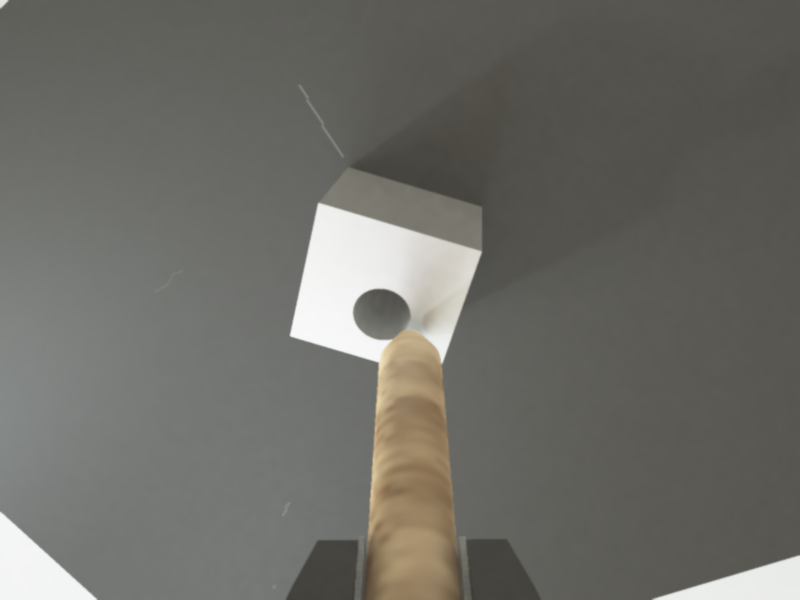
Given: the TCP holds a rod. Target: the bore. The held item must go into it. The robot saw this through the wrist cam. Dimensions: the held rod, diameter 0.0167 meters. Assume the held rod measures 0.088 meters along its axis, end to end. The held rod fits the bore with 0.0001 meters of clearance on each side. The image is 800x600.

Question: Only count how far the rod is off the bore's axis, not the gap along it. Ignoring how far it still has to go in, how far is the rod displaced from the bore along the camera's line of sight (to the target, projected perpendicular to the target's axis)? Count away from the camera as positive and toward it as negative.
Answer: +3.7 mm
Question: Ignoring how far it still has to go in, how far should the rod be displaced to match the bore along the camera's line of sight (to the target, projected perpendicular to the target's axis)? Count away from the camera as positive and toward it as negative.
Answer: -3.7 mm
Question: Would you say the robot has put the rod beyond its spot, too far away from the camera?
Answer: Yes
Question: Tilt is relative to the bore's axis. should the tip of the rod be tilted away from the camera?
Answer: yes
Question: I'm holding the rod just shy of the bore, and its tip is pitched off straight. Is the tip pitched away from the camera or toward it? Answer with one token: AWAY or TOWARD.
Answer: TOWARD
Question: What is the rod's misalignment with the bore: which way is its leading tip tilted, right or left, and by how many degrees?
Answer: Left, 7 degrees
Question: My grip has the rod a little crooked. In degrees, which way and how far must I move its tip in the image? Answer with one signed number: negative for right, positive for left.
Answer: -7°
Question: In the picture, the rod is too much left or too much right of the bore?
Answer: Too much right
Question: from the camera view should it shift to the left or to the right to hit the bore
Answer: to the left
